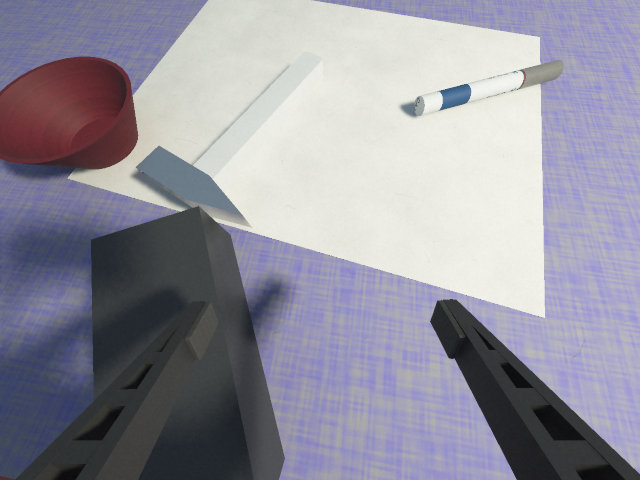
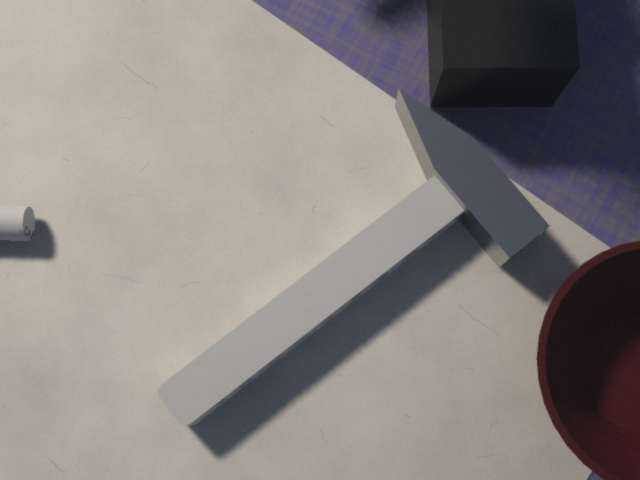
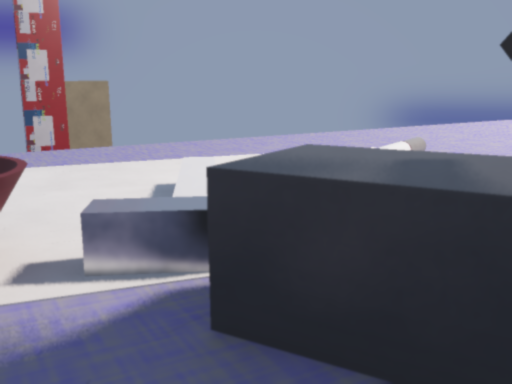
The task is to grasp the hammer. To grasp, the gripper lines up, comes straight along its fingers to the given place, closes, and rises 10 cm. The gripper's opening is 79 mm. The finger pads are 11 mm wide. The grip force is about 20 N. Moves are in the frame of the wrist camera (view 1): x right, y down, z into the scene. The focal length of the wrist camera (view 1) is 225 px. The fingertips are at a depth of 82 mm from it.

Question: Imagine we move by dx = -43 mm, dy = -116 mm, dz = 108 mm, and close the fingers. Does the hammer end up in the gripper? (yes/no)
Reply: no

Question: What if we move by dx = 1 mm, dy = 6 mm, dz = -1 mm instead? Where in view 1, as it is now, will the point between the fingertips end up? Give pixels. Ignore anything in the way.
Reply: [327, 328]

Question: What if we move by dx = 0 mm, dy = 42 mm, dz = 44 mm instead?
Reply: [322, 361]

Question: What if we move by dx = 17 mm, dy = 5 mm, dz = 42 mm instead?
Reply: [353, 296]

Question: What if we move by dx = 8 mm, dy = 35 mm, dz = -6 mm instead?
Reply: [347, 421]

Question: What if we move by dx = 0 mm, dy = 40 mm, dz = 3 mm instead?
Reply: [323, 413]

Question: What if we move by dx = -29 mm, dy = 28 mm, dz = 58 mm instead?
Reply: [275, 326]
